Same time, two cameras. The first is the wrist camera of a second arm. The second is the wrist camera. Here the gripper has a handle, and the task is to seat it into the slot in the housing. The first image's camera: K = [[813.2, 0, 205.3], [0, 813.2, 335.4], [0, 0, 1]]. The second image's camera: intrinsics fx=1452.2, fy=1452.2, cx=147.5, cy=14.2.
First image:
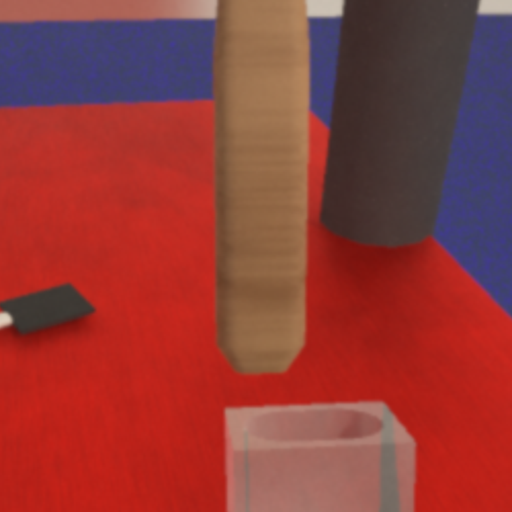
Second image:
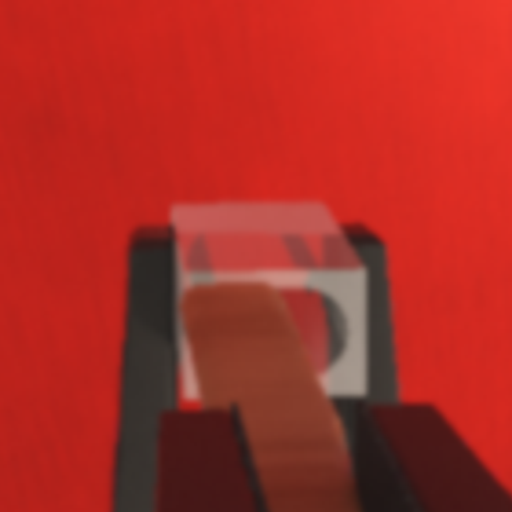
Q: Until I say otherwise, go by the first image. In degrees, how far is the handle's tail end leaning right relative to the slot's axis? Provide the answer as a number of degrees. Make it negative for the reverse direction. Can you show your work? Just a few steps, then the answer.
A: Leading end at (260, 369)
30 mm back along its center line: (260, 158)
If it were straight, that would be at (256, 158)
The difference has a component of 4.7 px right
At about 7.34 px/mm, that's 4.7 / 7.34 = 0.6 mm
Its tail end leans asin(0.6 / 30) = 1° that way, so its leading end points left
Final answer: +1
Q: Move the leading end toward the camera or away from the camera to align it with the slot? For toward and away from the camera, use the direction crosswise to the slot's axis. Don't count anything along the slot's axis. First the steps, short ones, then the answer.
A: The first image: leading end at (260, 369), slot at (313, 424)
The second image: leading end at (228, 296), slot at (275, 333)
Let g be the gap along the axis, d the offset away from the first image's camera, and s the offset to the right in the first image
s ≈ -7.5 mm
In the first image it looks 7.8 mm out along the axis: 0.94 g + 0.34 d + 0.01 s = 7.8
In the second image it looks -6.3 mm out along the axis: 0.33 g - 0.84 d + 0.42 s = -6.3
Solving: g = 6.1 mm, d = 6.2 mm
Final answer: toward
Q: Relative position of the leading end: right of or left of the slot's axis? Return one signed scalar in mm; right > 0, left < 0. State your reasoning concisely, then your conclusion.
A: Leading end at (260, 369), slot at (313, 424)
Gap along the axis ≈ 6.2 mm
Pushed straight in, it lands at (260, 410)
Its miss has a component of 52.7 px left
Scale that way ≈ 7.02 px/mm
Offset = 52.7 / 7.02 = 7.5 mm
Final answer: -7.5
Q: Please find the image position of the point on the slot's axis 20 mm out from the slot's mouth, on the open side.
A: (313, 282)
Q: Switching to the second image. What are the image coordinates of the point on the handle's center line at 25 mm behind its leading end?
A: (251, 365)
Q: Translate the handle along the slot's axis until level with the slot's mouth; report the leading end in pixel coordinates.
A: (224, 281)
